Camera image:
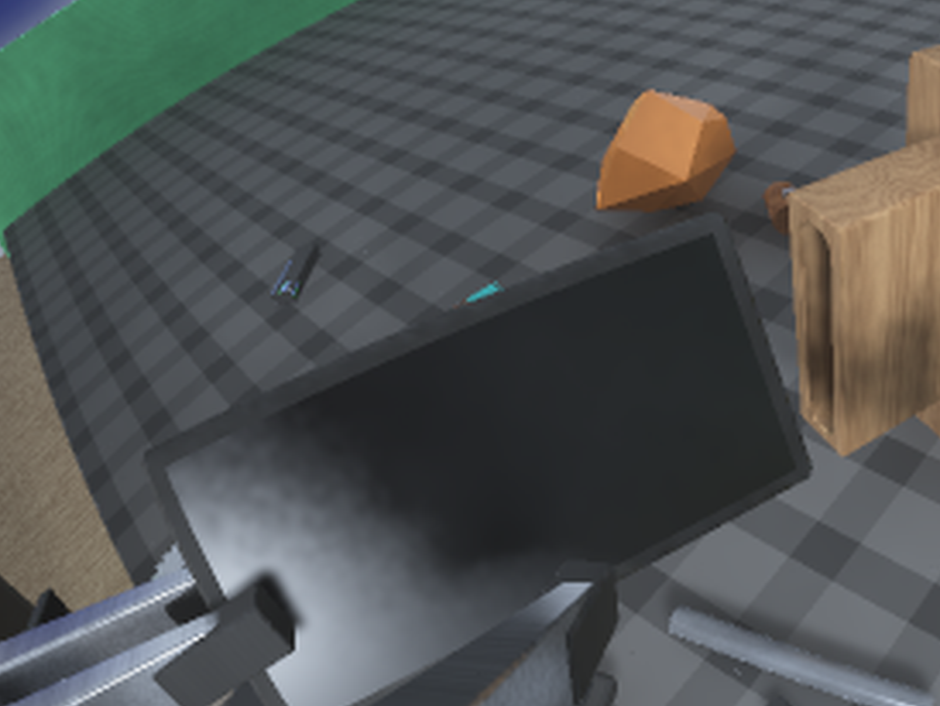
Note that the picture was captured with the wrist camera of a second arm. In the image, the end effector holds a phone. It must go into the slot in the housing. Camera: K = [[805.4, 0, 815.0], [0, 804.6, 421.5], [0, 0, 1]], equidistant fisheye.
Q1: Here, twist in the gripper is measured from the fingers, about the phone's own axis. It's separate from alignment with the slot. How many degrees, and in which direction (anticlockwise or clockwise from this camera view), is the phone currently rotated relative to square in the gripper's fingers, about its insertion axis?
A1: 18.5°, anticlockwise
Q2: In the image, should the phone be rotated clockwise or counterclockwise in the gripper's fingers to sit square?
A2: clockwise
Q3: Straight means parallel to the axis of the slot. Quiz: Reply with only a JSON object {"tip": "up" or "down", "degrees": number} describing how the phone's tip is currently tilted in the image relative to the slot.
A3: {"tip": "down", "degrees": 2.5}
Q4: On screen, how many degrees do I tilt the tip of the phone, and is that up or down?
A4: 2.5°, up
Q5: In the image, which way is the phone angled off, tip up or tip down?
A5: Tip down
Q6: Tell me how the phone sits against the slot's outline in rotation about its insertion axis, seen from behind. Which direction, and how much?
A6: Counterclockwise, 35.8 degrees
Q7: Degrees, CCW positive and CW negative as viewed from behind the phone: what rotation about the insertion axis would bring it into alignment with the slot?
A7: -35.8°
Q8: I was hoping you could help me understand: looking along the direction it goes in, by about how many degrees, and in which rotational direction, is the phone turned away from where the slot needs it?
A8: 35.8° counterclockwise
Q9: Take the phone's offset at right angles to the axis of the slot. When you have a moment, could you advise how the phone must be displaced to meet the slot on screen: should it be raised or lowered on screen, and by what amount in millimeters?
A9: Lowered, 4 mm
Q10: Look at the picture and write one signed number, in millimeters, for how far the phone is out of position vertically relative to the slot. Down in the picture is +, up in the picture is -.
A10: -4 mm
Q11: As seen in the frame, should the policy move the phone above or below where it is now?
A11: Below
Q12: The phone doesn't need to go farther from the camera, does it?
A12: Yes, it does.
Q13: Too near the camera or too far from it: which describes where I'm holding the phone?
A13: Too near the camera.
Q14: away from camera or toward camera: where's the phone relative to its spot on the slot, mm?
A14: toward camera, 13 mm
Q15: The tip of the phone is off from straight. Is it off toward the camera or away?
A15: away
